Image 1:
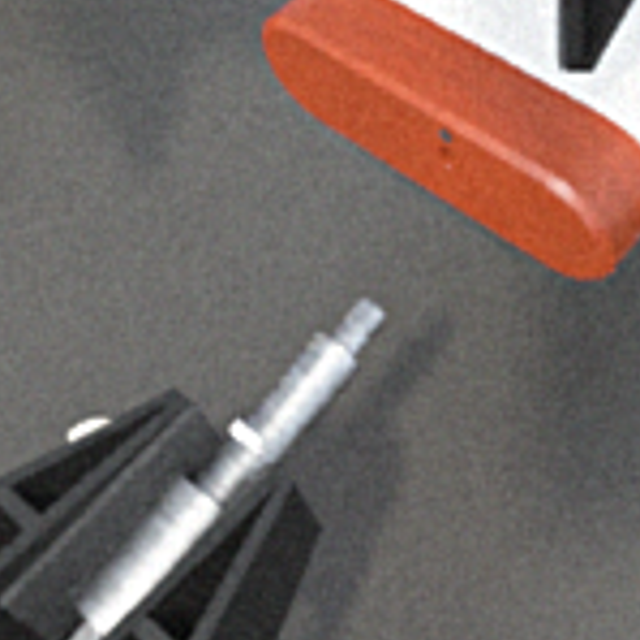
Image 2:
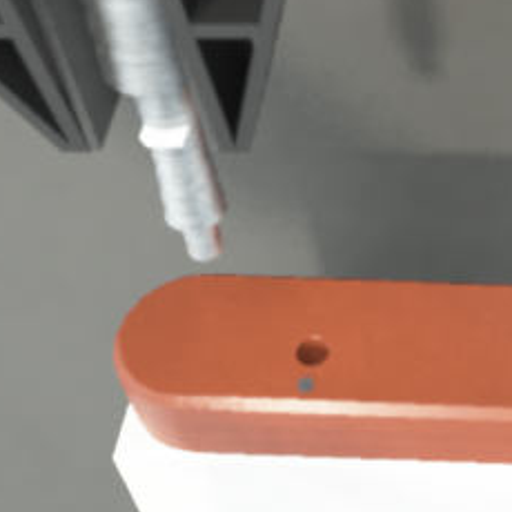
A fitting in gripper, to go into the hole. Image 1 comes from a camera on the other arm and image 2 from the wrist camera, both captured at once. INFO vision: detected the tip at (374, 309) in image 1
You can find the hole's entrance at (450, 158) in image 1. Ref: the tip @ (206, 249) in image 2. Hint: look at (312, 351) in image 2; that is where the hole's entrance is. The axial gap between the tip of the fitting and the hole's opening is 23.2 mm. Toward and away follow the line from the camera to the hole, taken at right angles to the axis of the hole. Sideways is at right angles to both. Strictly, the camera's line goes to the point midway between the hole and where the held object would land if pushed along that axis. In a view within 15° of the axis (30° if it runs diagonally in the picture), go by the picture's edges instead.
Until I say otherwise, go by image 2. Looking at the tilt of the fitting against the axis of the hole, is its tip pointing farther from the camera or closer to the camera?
Closer
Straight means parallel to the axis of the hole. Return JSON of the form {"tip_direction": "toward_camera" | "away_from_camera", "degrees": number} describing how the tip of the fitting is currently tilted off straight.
{"tip_direction": "toward_camera", "degrees": 8}
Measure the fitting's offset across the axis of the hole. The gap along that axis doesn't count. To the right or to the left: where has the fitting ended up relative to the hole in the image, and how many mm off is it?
To the left, 8.6 mm
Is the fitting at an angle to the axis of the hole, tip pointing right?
No
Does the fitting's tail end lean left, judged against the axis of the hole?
No
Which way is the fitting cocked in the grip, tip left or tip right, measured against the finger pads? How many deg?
0°
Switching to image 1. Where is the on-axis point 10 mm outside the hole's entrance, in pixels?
(399, 208)
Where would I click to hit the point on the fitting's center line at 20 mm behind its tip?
(254, 453)
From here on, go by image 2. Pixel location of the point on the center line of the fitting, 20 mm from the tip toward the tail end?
(171, 112)
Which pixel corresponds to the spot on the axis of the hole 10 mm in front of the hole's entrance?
(301, 306)
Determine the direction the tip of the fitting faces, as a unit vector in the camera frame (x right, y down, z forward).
[0.00, 0.76, 0.65]
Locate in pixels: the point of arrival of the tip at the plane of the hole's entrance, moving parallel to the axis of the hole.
(242, 360)
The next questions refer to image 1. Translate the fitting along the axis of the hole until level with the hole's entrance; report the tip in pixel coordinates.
(499, 181)
